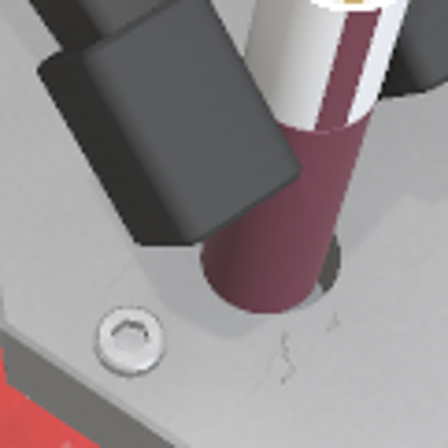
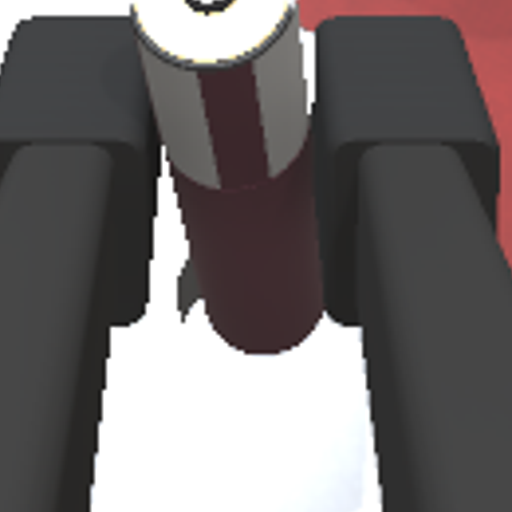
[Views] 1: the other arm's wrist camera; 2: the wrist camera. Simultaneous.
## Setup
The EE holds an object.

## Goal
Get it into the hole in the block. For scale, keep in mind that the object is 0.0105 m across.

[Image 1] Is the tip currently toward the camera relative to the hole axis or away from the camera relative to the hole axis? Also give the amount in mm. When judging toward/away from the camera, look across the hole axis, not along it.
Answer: toward, 1.2 mm
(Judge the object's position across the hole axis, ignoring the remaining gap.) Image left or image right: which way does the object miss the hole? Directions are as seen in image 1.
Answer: Image left
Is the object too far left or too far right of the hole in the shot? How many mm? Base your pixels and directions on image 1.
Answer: Left, 1.4 mm
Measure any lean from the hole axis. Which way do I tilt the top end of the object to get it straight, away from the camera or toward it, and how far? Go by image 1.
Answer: Toward the camera, 4 degrees
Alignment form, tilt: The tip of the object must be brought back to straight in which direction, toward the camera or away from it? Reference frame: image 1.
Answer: The tip must be brought back 4° away from the camera.
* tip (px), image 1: (260,262)
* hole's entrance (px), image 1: (277,255)
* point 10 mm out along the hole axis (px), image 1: (286,200)
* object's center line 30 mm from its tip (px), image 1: (314,62)
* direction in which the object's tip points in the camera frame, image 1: [-0.13, 0.44, 0.89]
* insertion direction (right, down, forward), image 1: [-0.06, 0.39, 0.92]
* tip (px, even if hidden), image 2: (265,290)
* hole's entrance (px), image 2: (242,291)
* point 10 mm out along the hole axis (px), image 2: (242,237)
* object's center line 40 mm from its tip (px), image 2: (217,26)
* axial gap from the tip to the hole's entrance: 0.6 mm
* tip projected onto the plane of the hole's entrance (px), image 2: (264,293)
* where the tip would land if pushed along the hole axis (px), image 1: (259,265)
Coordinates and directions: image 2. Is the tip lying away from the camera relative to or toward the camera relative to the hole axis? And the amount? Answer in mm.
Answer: toward, 0.1 mm
